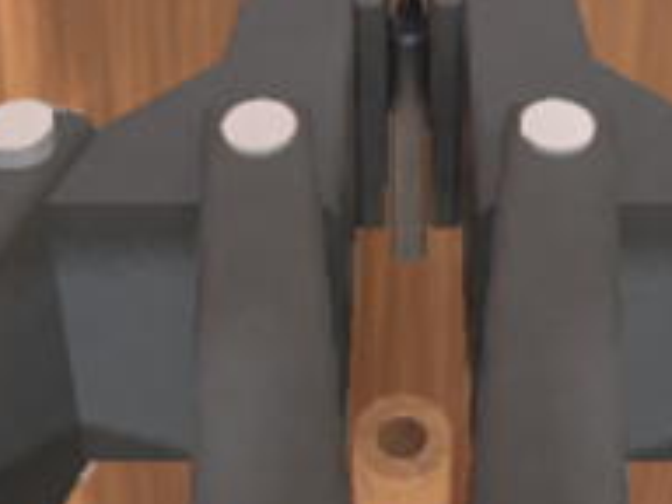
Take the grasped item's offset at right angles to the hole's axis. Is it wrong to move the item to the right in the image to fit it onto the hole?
Yes
